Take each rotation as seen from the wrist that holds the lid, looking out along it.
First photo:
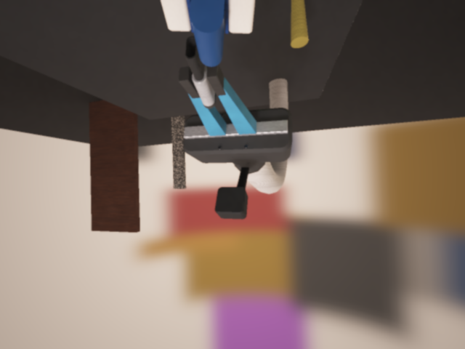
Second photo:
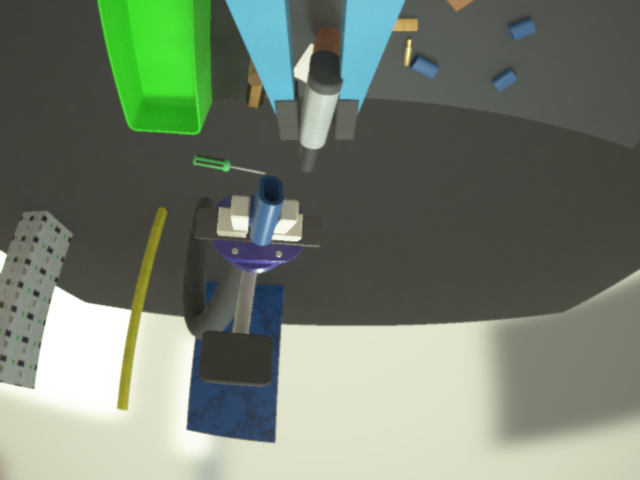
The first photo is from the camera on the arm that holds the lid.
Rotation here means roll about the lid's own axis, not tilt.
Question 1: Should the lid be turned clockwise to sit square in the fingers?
No
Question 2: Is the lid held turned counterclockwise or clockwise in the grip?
Clockwise
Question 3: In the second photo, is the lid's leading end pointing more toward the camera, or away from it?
Toward
